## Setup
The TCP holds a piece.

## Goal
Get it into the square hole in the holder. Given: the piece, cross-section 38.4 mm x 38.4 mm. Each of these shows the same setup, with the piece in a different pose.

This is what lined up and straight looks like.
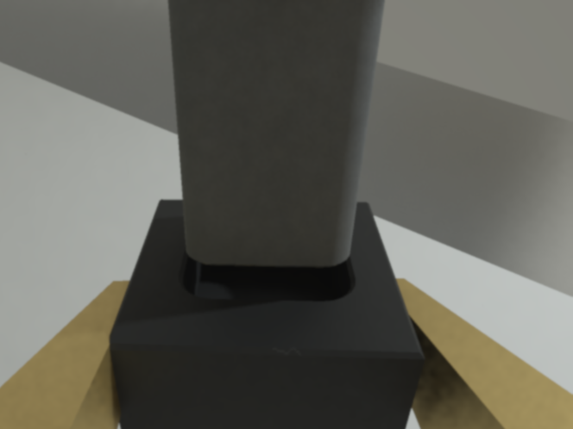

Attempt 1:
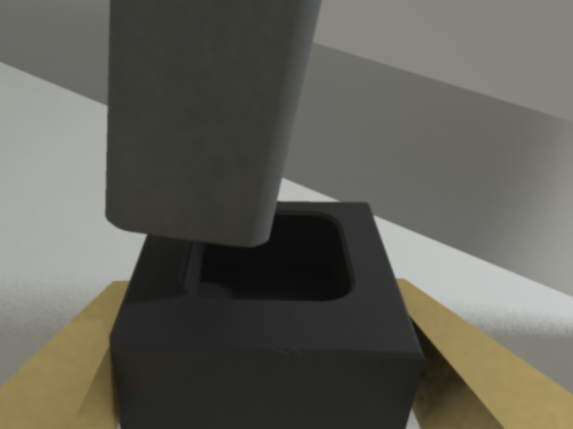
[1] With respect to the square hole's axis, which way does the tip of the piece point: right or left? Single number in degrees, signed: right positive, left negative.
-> -9

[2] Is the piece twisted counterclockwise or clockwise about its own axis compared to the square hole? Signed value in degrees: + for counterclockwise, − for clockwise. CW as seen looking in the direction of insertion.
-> 2

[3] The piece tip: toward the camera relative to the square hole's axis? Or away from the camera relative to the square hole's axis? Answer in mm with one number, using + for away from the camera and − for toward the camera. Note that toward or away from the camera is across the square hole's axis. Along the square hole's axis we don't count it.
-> 2.4
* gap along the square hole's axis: 12.6 mm

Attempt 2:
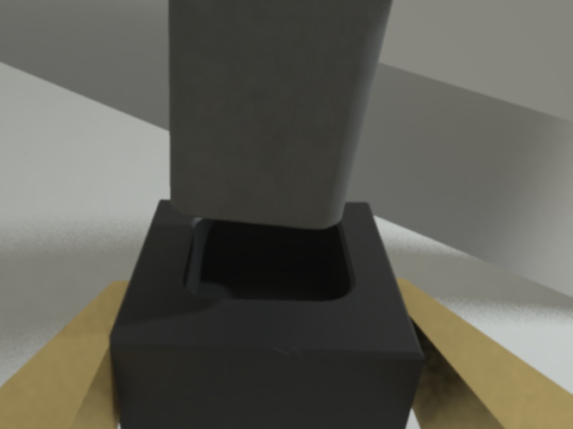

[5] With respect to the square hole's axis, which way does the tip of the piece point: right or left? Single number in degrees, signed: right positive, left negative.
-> -5

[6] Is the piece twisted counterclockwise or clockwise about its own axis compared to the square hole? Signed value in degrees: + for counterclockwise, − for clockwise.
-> -2
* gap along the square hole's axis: 19.4 mm

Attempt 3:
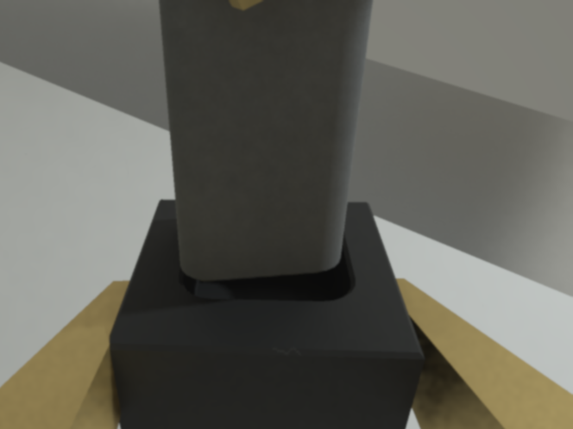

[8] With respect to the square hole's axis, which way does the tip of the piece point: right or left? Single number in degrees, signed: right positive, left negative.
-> 0

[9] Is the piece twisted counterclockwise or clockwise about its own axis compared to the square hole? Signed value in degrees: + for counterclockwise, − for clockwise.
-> 10

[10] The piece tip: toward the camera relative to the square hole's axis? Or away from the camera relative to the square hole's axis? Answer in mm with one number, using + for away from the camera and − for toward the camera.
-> 0.1
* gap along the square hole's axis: 3.7 mm

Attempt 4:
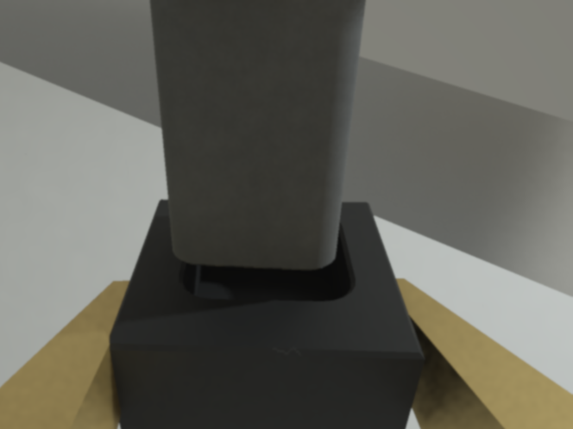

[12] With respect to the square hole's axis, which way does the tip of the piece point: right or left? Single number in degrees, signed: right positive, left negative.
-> 0

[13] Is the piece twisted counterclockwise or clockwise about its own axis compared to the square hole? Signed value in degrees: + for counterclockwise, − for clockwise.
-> -3

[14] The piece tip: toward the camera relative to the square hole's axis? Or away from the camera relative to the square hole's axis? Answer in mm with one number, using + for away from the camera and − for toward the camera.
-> 0.1
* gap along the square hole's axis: 6.5 mm

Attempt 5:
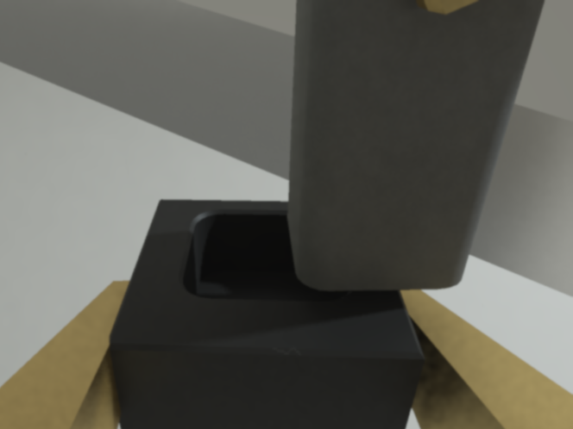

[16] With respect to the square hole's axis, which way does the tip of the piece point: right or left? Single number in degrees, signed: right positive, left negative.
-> 1

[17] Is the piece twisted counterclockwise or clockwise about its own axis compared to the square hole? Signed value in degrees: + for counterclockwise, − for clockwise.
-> 2
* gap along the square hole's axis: 3.1 mm

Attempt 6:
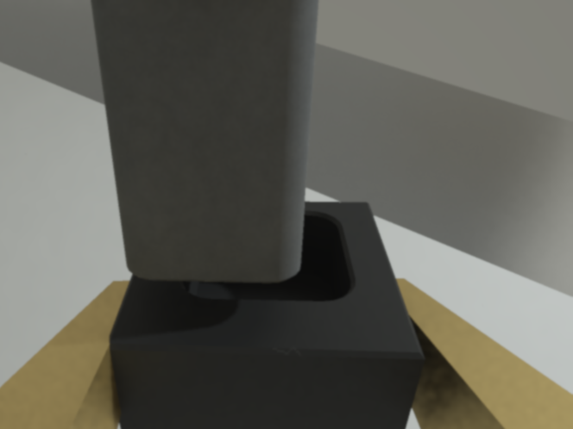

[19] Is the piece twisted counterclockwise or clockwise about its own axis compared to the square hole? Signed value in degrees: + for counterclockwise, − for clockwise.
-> 0

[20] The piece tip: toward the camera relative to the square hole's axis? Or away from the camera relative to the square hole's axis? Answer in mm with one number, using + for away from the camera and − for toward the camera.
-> -8.2
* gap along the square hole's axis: 7.8 mm

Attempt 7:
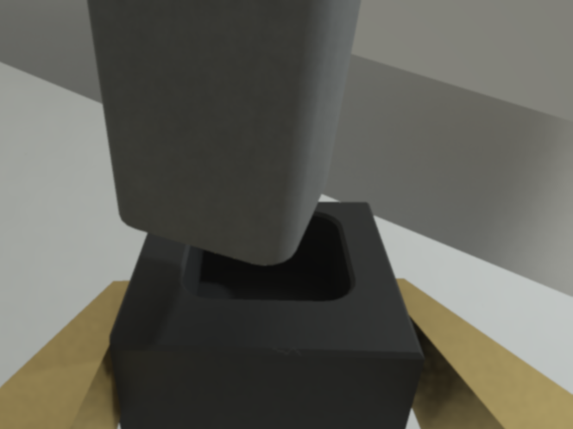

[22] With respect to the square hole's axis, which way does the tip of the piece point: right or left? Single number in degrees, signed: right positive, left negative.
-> -3

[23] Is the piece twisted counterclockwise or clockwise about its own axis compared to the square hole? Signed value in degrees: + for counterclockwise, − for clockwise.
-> -18

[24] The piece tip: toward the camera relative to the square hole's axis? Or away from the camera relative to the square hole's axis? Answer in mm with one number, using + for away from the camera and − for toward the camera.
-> -11.6
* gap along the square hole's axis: 21.2 mm
